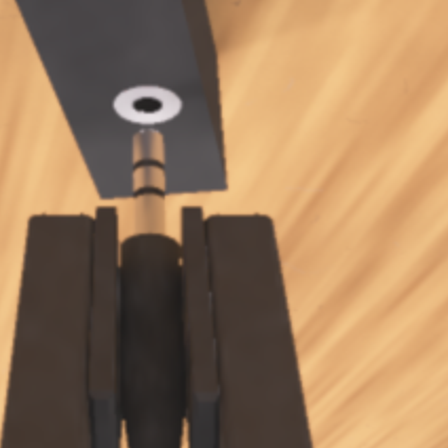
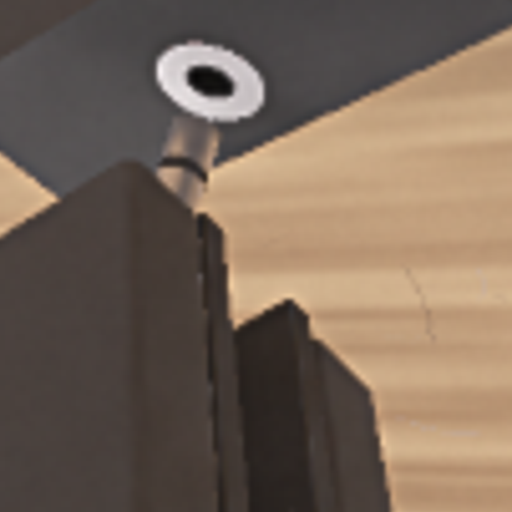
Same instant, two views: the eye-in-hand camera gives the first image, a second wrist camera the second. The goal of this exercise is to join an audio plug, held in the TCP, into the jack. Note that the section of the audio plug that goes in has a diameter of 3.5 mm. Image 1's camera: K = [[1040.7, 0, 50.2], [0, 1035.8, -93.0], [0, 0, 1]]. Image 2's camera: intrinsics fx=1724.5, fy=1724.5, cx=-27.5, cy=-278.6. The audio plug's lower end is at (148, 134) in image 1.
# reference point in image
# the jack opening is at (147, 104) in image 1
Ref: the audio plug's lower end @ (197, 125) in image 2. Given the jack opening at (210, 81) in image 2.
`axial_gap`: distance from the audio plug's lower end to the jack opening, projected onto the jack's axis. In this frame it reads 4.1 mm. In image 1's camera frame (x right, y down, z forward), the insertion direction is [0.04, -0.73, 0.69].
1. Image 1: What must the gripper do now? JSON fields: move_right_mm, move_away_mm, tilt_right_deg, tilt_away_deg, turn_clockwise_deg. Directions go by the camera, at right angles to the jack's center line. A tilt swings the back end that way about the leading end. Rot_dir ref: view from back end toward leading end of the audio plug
{"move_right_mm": 0.0, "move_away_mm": 0.0, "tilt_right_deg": 0, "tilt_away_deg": 0, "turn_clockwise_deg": 0}
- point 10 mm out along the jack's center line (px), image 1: (149, 179)
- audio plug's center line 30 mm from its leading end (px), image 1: (153, 400)
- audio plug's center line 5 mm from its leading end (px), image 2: (180, 180)
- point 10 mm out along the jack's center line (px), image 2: (176, 191)
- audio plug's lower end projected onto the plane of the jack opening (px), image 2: (210, 81)
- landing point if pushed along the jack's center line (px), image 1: (147, 104)
